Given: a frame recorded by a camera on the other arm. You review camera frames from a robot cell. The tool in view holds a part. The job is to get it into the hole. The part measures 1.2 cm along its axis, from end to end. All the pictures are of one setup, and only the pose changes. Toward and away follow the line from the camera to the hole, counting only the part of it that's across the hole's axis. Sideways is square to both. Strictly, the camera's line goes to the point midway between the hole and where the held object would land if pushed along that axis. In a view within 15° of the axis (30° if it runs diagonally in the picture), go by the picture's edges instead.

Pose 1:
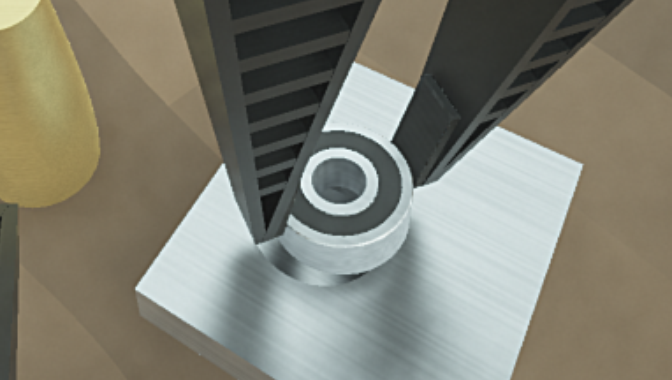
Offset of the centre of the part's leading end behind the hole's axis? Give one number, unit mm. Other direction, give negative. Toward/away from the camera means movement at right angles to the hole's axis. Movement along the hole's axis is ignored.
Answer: +1
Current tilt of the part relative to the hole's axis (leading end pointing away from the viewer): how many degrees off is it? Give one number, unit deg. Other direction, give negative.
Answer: -1
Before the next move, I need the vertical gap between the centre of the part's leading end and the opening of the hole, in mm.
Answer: 4

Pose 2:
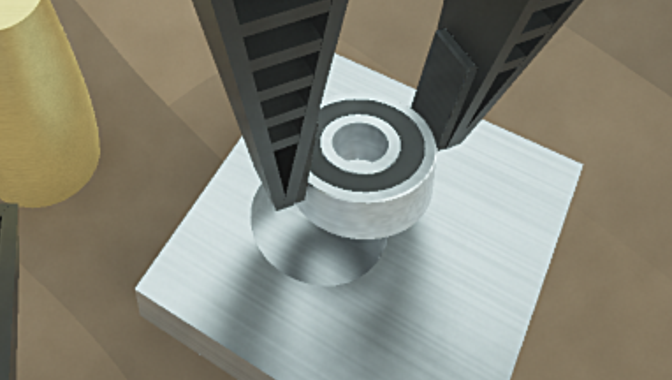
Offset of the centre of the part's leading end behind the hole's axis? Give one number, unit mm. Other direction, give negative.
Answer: +5
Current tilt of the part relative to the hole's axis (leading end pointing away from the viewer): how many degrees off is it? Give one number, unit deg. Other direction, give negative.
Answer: -8
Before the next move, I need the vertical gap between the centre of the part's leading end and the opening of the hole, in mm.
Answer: 12

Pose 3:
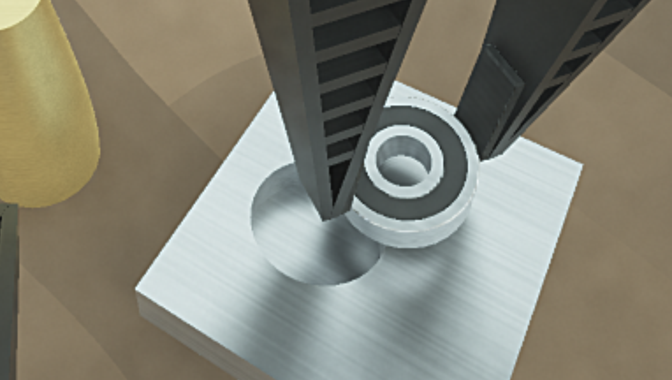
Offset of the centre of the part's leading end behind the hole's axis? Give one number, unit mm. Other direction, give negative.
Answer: +13
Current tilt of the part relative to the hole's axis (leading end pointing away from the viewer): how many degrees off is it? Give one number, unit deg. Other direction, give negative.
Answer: +13
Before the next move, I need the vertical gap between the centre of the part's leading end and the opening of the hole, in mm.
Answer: 7

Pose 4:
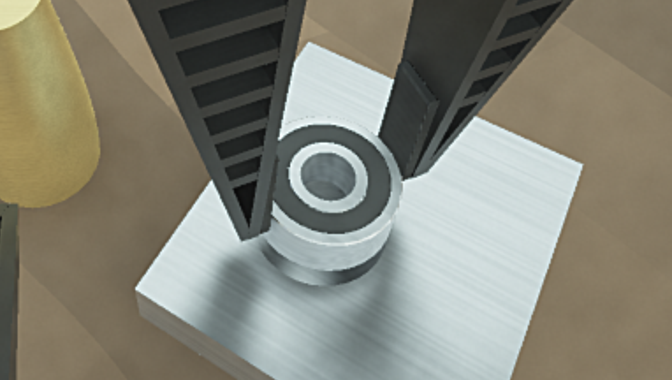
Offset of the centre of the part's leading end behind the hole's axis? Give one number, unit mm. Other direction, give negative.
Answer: 0
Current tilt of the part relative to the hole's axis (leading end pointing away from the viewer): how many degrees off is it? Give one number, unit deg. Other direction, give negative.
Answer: 0
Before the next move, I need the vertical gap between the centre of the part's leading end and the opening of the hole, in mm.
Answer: 7

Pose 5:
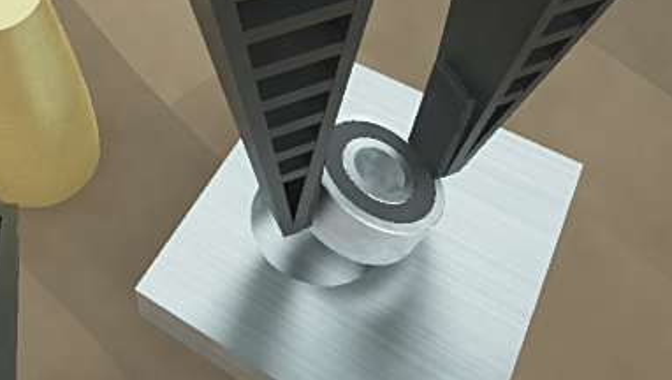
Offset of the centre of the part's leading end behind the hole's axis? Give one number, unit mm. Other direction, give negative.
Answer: +2
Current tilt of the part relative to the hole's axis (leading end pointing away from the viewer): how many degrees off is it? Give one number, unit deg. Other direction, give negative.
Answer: -13
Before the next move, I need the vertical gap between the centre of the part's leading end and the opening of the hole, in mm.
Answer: 8

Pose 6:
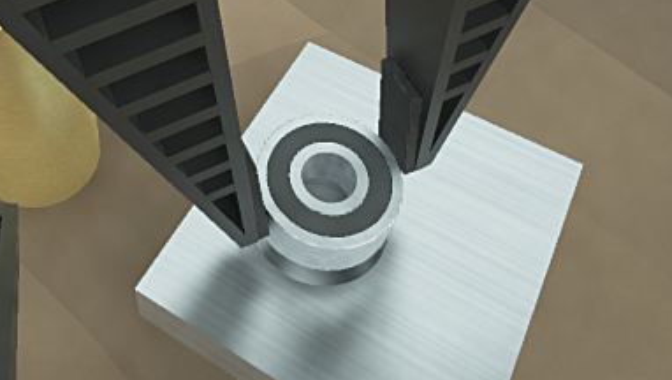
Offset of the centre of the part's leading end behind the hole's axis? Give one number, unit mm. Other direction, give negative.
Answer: 0
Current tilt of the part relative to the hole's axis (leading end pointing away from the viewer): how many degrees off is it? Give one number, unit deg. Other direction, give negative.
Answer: +3
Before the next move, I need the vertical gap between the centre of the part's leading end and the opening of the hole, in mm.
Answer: 8

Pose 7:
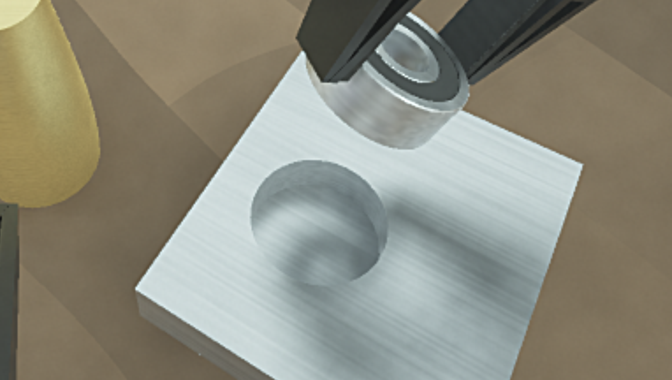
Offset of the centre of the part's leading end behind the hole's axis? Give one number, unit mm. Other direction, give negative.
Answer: +14
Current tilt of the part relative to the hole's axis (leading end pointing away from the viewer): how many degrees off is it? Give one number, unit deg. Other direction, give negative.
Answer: -16
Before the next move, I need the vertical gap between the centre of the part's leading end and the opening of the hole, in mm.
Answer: 34

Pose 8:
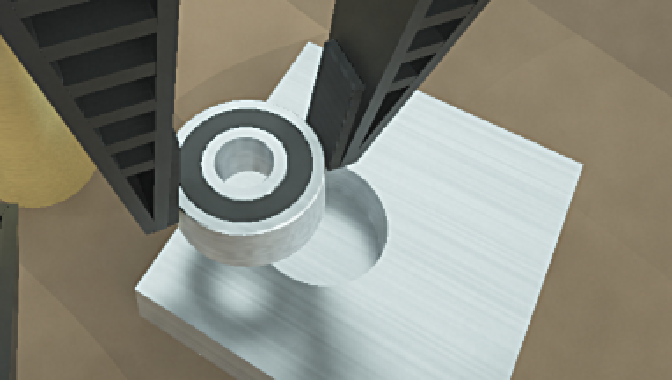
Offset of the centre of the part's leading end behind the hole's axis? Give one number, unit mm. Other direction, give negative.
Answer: -9
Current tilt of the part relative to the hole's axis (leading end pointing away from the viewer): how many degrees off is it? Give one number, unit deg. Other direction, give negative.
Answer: -3
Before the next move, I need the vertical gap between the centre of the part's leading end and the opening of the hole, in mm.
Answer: 22
